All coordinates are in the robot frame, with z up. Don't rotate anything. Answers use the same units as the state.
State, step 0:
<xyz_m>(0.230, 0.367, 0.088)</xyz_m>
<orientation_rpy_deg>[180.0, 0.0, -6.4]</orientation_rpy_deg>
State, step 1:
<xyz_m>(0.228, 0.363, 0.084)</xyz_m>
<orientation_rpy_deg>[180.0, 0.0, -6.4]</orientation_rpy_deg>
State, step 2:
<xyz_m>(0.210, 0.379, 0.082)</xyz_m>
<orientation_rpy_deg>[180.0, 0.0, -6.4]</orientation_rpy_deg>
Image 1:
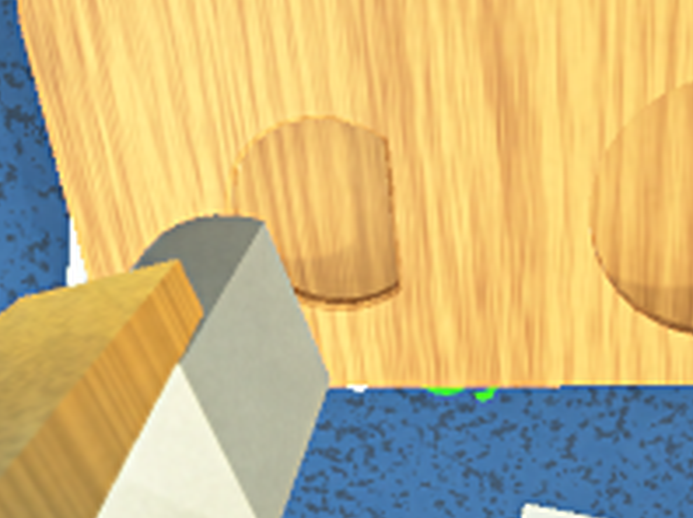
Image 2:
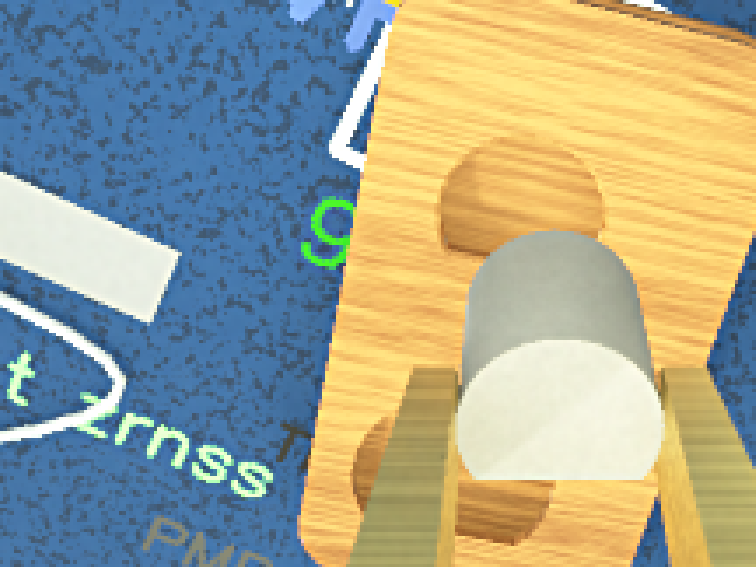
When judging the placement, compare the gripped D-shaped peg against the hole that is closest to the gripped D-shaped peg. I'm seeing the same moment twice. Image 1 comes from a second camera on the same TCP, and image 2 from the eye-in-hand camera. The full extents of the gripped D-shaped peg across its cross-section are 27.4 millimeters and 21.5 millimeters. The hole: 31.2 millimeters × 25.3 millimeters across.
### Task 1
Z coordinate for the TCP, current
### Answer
0.082
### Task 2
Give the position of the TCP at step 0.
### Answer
(0.230, 0.367, 0.088)
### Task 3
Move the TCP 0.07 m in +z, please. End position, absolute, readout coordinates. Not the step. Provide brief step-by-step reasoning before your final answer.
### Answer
Now at (0.210, 0.379, 0.082)
Move by (0.000, 0.000, 0.070)
x: 0.210 + 0.000 = 0.210
y: 0.379 + 0.000 = 0.379
z: 0.082 + 0.070 = 0.152
Answer: (0.210, 0.379, 0.152)
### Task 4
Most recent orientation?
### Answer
[180.0, 0.0, -6.4]
